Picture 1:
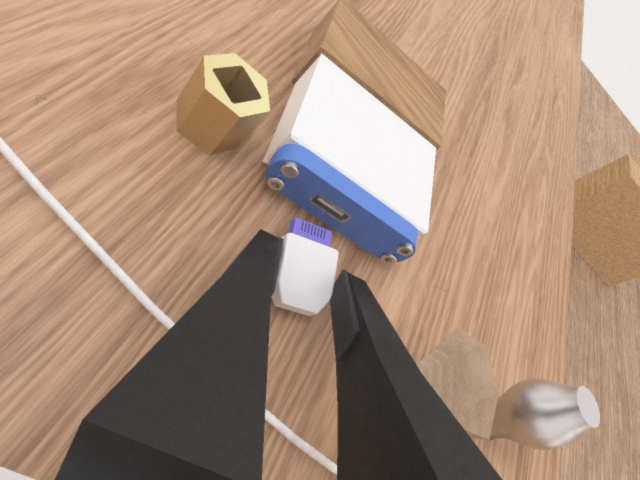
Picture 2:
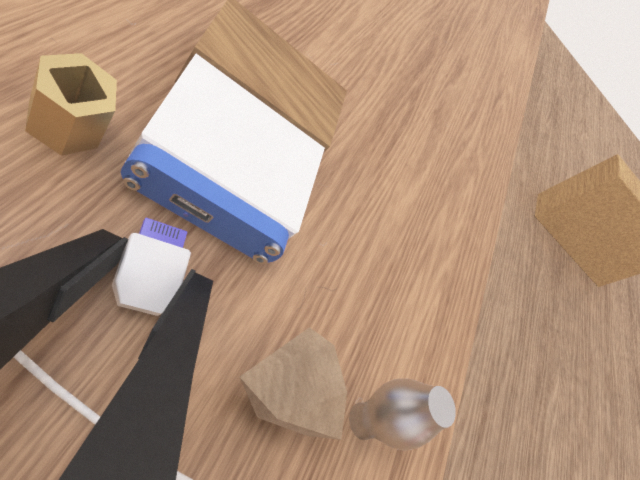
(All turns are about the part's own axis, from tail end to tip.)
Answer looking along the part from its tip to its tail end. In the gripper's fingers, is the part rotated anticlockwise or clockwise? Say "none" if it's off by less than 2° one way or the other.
anticlockwise

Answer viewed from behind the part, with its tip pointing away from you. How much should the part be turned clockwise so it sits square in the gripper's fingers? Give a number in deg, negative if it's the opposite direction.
-12

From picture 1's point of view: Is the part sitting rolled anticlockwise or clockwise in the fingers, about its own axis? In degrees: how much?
12° clockwise

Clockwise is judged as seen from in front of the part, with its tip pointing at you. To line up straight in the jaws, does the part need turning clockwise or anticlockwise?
clockwise
